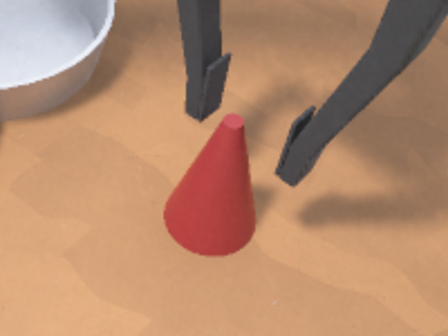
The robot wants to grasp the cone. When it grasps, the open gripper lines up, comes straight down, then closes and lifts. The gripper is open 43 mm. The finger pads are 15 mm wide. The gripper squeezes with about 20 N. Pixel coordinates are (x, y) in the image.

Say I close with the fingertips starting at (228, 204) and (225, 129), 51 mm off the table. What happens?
It's held firmly, and lifts cleanly.
